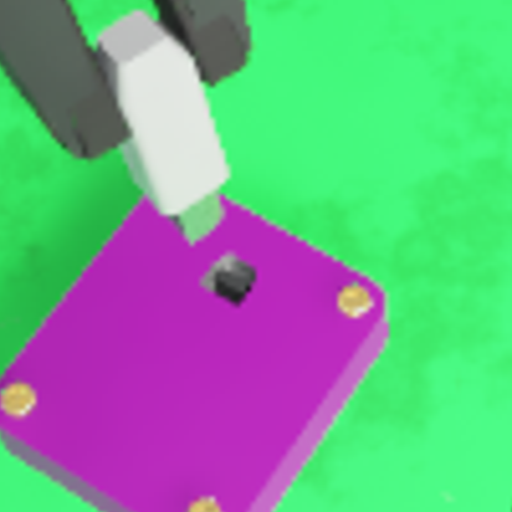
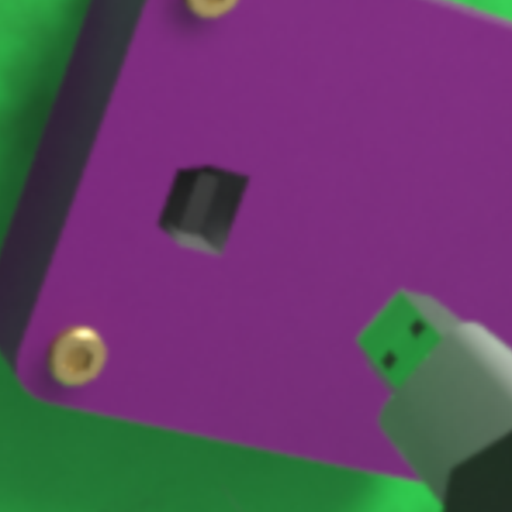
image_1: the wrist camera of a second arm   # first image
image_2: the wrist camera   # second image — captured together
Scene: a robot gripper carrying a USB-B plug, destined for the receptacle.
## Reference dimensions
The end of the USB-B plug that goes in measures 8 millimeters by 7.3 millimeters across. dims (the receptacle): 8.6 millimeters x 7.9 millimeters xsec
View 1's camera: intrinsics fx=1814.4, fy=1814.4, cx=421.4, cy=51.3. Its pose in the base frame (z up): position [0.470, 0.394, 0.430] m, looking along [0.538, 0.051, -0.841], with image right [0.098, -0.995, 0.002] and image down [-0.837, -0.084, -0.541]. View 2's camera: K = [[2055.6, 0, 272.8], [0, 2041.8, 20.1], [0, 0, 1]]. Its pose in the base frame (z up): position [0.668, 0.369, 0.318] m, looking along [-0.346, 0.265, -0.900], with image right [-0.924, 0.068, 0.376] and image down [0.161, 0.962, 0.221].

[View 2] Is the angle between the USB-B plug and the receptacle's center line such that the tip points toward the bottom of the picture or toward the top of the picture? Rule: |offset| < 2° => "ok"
Up
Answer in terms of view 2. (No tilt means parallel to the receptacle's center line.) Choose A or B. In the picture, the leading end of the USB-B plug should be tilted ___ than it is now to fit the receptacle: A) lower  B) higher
A
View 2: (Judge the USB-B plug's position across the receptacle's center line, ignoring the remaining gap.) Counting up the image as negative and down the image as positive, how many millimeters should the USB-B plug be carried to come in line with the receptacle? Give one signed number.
-1.4 mm
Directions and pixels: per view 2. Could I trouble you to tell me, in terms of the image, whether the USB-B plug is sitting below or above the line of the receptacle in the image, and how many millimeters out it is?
Below, 1.4 mm
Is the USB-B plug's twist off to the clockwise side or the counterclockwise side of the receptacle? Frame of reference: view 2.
clockwise
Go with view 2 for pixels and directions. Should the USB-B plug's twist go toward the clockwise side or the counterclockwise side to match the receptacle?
counterclockwise
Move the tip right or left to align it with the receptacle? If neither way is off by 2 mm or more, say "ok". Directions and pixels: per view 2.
Left
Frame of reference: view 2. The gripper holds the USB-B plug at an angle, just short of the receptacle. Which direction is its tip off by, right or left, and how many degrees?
Right, 2 degrees
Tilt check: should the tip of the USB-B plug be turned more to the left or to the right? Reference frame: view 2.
left
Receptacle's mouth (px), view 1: [230, 278]
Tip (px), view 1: [195, 215]
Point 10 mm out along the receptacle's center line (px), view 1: [225, 253]
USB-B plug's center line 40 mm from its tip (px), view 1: [143, 72]
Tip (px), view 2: [404, 335]
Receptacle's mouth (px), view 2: [201, 206]
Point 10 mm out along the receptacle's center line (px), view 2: [238, 238]
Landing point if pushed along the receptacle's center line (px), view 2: [256, 212]
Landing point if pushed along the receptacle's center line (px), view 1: [215, 306]
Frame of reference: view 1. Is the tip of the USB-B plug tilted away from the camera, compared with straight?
No
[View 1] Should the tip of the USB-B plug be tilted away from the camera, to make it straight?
Yes
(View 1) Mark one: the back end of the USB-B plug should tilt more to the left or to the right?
right
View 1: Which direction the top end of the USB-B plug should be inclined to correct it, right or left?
It should be inclined to the right.
